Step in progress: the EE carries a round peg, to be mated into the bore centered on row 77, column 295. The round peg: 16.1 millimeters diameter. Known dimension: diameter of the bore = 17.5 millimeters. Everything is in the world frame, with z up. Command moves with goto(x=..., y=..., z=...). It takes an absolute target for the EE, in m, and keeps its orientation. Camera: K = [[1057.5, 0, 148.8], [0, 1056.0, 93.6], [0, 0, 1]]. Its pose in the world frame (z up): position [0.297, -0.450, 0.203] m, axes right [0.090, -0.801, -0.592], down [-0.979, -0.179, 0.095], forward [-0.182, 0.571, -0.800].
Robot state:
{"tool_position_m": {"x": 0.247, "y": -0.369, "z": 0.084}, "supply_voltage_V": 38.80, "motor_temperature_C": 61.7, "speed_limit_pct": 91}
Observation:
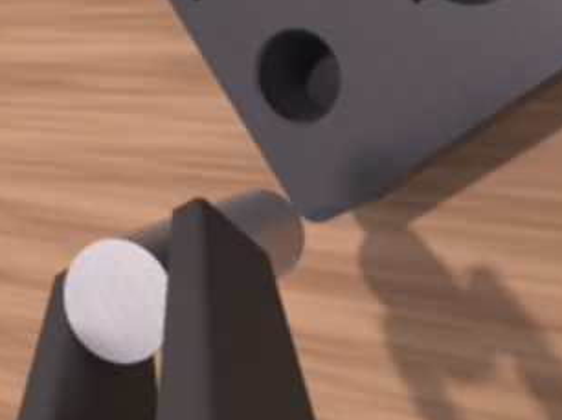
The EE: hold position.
goto(x=0.247, y=-0.369, z=0.084)

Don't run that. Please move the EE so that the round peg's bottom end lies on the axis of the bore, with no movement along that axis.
goto(x=0.271, y=-0.360, z=0.084)
